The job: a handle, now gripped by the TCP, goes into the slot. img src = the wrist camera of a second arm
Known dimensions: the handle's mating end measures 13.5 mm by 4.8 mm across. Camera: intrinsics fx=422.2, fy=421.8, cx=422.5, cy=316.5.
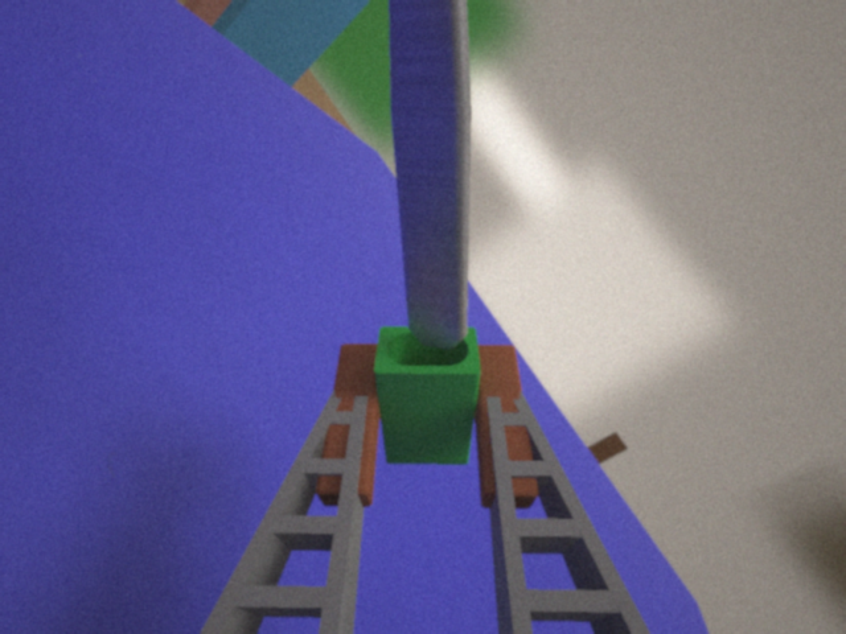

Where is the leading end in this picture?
(437, 343)

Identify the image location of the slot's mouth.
(427, 348)

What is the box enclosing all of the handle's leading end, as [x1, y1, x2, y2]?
[420, 337, 454, 349]

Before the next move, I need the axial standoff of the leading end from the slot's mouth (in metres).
0.0020 m

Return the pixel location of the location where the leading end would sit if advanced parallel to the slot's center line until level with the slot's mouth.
(437, 349)

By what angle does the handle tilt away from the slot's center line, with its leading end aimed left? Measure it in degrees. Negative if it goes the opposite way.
-2

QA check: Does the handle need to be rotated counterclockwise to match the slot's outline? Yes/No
Yes

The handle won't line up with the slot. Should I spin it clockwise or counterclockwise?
Spin it 17° counterclockwise.

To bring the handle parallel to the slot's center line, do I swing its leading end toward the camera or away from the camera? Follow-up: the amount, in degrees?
Away, 6 degrees

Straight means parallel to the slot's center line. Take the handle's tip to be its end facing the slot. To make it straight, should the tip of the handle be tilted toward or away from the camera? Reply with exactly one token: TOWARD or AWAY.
AWAY
